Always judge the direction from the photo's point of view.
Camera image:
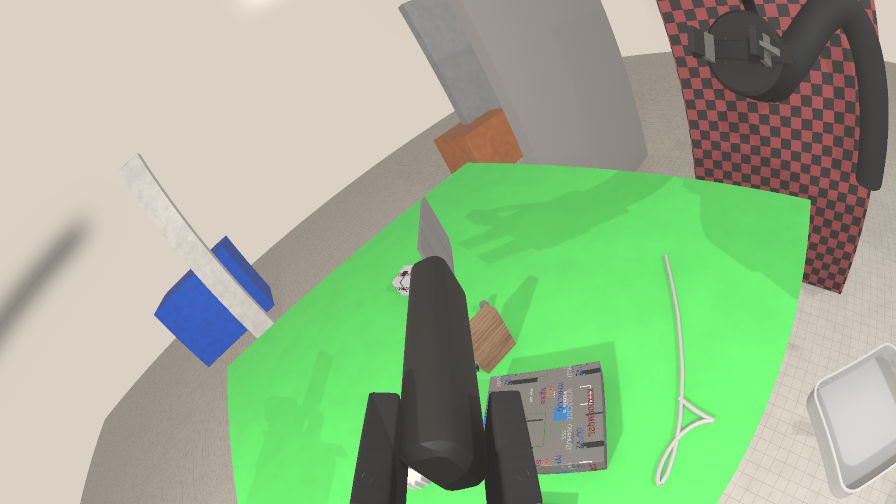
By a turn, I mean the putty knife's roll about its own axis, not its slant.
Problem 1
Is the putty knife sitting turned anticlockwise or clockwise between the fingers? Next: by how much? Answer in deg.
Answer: Anticlockwise, 27°
